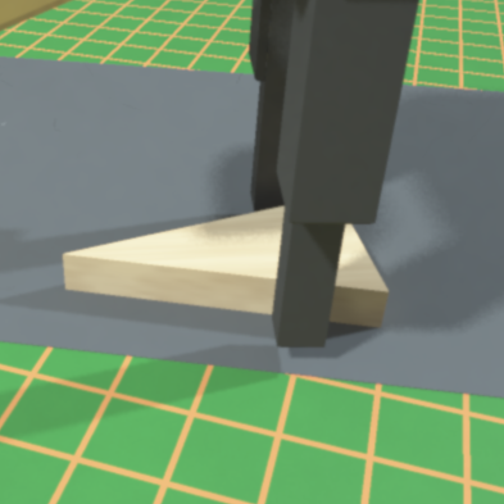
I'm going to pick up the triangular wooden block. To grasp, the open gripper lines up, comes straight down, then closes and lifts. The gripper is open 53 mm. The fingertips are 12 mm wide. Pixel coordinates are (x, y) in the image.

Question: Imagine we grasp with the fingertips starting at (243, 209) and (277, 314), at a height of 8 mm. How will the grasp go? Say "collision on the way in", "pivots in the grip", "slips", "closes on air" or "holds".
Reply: holds
